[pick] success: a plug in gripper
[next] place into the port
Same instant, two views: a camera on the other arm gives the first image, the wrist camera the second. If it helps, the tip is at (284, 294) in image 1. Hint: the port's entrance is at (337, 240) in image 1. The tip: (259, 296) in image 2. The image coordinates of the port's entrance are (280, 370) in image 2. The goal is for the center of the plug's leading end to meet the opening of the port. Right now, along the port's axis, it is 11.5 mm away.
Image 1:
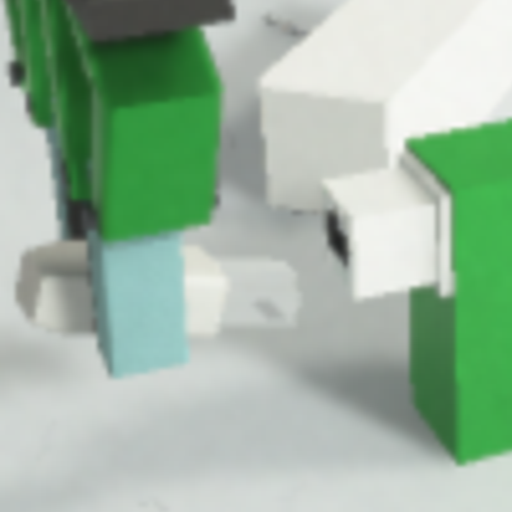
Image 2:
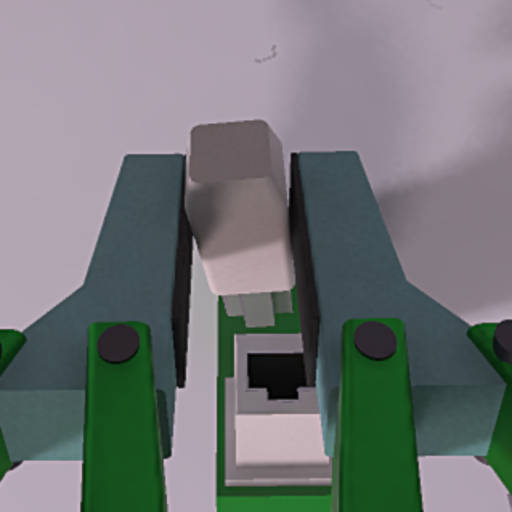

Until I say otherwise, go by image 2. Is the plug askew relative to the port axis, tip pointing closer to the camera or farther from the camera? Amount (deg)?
Farther, 18°

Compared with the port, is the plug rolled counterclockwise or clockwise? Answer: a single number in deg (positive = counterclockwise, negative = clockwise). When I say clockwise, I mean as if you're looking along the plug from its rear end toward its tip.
0

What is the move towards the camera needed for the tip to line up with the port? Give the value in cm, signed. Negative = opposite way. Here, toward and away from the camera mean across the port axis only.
0.64

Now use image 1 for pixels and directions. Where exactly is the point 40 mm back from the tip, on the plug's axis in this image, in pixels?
(69, 288)

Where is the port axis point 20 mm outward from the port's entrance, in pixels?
(230, 262)

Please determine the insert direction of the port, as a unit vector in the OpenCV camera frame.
[0.91, -0.19, 0.38]

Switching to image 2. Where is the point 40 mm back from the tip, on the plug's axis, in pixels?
(235, 178)

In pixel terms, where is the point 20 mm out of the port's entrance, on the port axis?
(282, 292)

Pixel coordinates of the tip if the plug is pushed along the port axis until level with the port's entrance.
(259, 339)

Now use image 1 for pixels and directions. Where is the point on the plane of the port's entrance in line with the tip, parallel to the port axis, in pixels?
(345, 280)

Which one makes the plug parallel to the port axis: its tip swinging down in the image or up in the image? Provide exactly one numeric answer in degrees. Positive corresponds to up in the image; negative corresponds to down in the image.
12

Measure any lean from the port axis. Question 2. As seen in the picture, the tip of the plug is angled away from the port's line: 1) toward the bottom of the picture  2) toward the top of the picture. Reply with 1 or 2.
1
